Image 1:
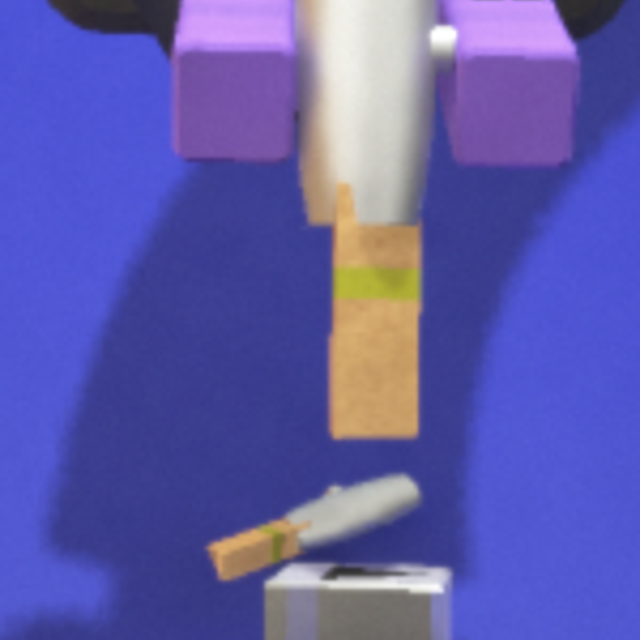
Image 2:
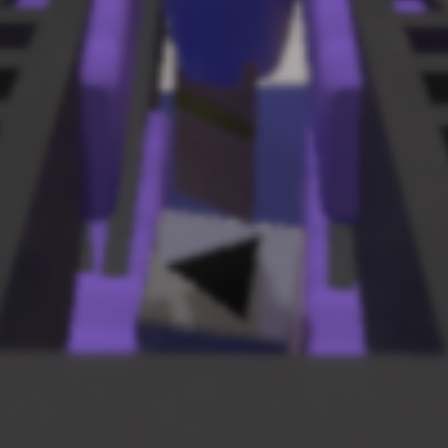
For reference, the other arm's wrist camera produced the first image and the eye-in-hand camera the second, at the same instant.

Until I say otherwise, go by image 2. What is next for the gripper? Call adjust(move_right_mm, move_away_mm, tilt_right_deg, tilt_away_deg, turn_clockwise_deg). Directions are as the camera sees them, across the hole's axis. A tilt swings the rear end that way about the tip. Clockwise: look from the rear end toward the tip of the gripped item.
adjust(-0.2, -0.2, 0, 0, 9)
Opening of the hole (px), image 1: (361, 573)
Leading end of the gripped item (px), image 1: (360, 436)
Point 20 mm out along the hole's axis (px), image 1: (364, 315)
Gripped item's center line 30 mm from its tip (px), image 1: (365, 44)
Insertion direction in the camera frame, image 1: [-0.01, 1.00, 0.04]
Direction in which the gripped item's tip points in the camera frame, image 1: [-0.01, 1.00, 0.04]
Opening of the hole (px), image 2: (223, 272)
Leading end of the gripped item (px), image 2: (227, 191)
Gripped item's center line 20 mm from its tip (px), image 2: (229, 24)
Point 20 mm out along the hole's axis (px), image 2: (225, 118)
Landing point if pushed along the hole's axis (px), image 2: (225, 271)
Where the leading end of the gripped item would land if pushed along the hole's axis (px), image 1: (358, 573)
